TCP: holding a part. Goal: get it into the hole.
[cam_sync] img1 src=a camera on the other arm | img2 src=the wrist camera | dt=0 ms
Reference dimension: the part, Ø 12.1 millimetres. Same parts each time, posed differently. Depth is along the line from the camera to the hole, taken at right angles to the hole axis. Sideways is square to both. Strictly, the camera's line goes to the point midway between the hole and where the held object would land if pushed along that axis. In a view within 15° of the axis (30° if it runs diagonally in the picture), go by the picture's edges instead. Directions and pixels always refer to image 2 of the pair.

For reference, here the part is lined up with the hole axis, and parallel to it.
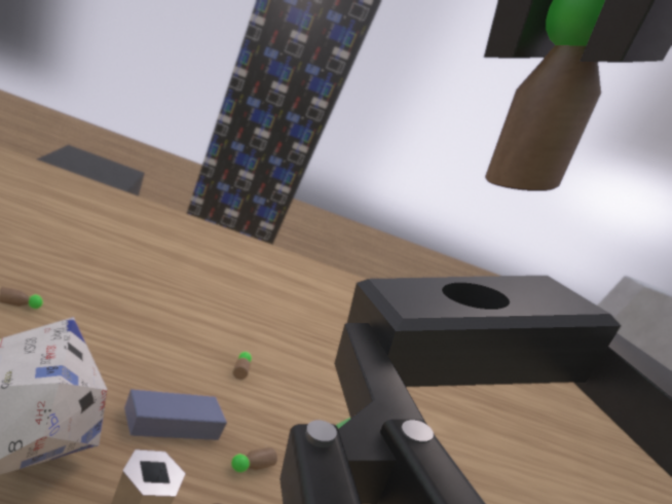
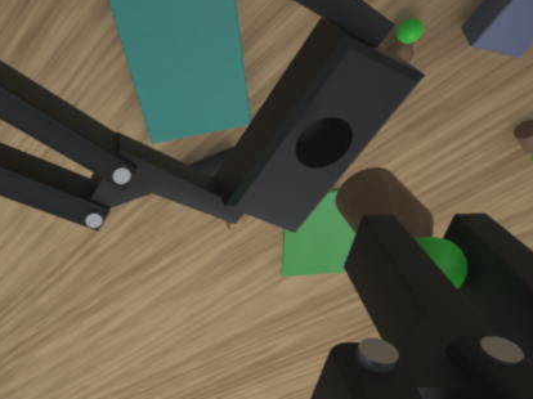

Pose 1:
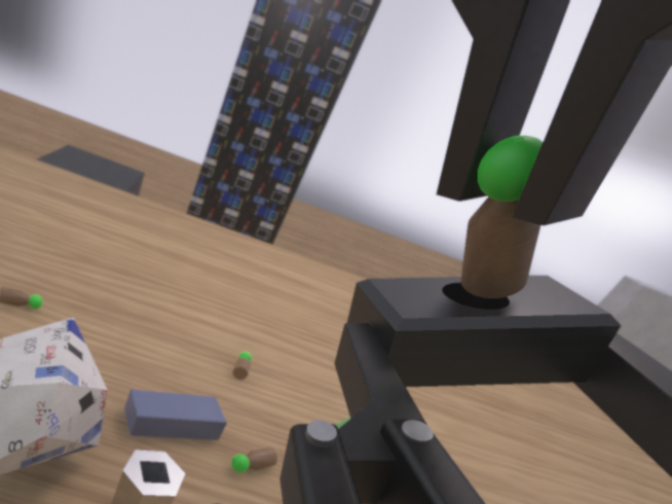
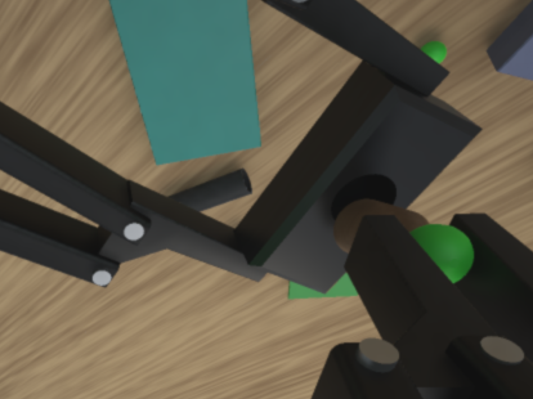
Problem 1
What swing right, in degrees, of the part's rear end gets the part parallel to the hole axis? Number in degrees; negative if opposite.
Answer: -14
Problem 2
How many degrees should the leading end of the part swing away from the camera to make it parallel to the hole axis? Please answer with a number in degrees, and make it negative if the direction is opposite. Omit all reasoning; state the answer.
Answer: -18
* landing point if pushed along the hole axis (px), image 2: (357, 221)

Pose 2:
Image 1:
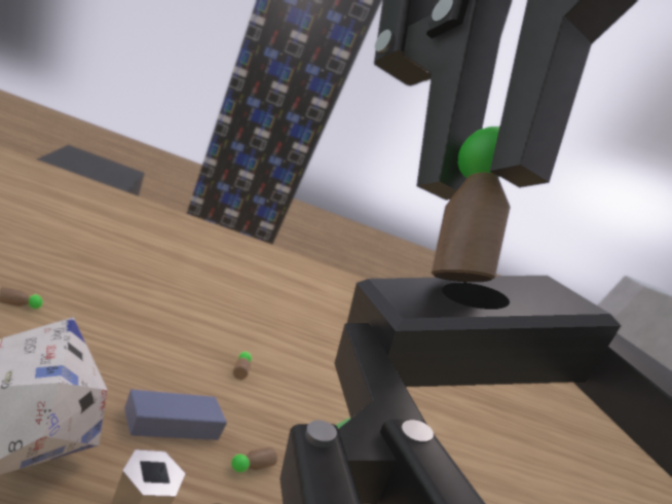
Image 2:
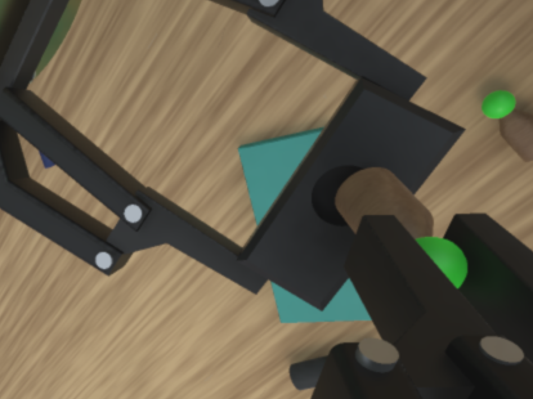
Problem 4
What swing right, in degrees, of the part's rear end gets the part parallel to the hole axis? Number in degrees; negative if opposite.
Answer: -21
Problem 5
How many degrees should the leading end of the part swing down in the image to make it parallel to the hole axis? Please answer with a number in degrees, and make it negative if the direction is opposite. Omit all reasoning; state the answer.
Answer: 23
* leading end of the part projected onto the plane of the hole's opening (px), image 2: (363, 190)

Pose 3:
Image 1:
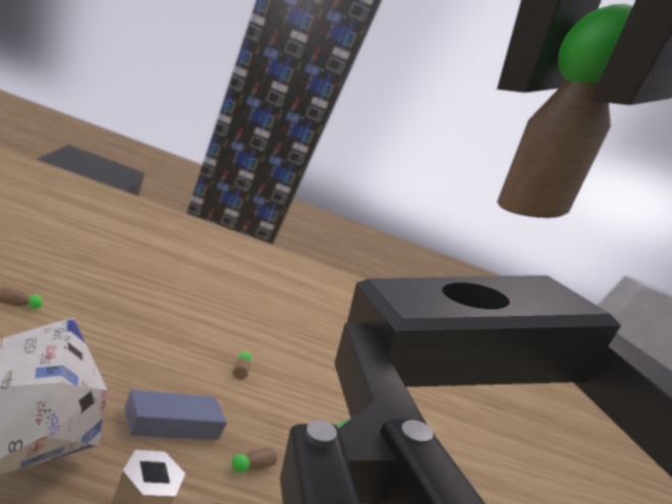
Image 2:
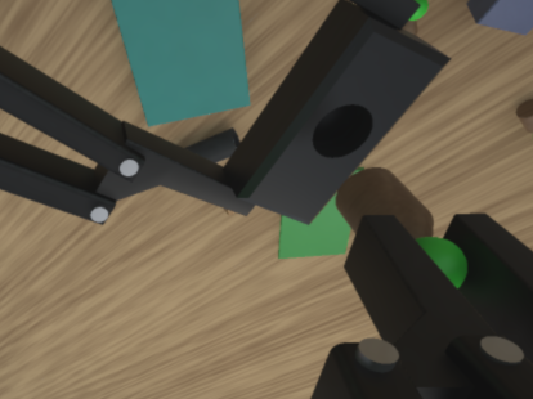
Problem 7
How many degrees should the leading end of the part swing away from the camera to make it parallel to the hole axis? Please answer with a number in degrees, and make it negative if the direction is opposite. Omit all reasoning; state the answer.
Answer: -2
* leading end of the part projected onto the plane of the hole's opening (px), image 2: (330, 150)

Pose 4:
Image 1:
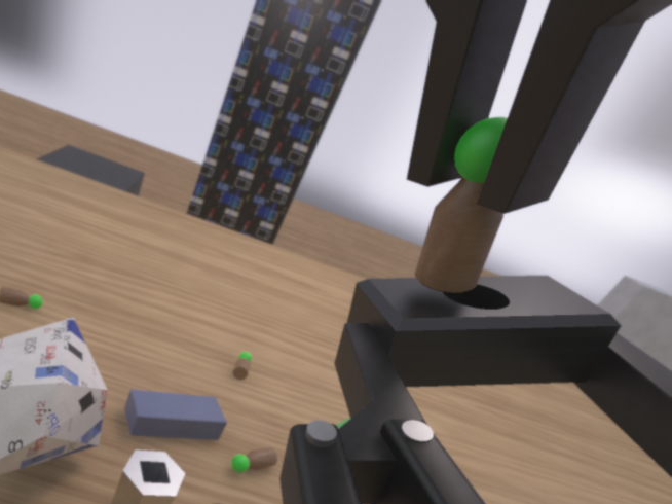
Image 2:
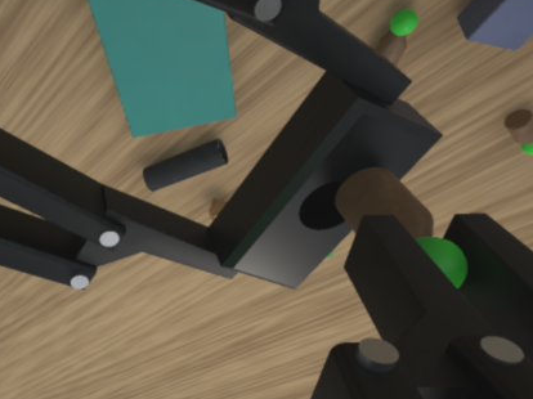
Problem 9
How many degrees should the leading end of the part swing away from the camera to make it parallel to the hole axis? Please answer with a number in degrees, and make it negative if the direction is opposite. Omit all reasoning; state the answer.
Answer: -5
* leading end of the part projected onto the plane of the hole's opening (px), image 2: (358, 184)
